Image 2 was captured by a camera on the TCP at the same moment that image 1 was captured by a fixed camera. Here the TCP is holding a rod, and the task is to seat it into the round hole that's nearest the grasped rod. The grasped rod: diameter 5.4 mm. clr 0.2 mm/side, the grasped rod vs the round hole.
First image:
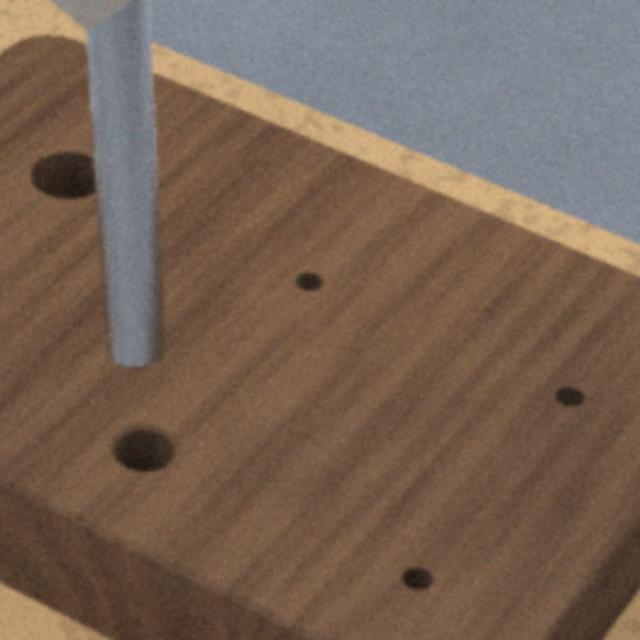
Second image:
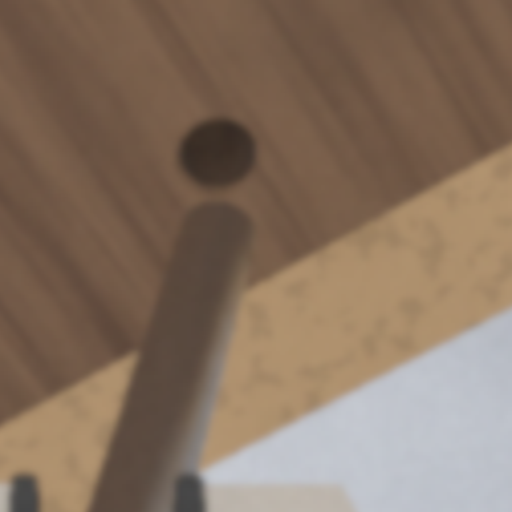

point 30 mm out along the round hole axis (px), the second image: (255, 368)
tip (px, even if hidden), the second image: (219, 232)
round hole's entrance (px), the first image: (144, 447)
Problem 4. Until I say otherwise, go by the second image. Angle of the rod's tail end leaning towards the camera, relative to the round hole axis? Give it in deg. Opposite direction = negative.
4
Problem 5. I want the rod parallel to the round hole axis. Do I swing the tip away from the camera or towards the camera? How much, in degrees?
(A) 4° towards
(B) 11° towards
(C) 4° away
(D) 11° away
A
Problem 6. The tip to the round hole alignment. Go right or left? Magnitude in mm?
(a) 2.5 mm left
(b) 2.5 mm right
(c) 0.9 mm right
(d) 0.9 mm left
c
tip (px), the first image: (136, 355)
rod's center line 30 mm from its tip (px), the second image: (152, 461)
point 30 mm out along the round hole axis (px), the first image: (148, 189)
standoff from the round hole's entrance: 11.0 mm
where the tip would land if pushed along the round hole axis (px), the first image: (135, 443)
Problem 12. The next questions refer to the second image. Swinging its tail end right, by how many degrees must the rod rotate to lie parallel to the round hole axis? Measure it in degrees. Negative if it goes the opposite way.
11
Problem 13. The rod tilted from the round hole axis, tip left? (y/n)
no
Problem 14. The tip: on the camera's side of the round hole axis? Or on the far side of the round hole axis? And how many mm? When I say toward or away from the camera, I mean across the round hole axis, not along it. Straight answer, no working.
far side, 0.4 mm
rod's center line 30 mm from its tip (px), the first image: (119, 41)
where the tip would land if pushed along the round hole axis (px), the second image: (207, 163)
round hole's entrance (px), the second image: (218, 156)
